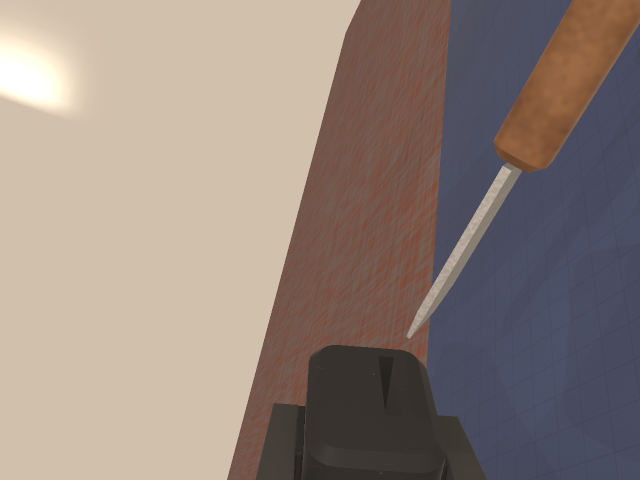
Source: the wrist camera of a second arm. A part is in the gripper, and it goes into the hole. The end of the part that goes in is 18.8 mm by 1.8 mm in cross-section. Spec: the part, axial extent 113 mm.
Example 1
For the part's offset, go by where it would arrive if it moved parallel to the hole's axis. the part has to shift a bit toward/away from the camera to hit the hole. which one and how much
toward, 5.1 mm
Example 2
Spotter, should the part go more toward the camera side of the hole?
Yes
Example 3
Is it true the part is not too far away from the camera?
No
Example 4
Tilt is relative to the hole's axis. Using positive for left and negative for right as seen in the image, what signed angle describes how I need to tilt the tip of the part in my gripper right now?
-17°
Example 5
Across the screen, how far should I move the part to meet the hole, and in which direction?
4.4 mm to the left
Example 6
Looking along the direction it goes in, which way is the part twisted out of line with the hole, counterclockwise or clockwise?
It's twisted 30° clockwise out of line.
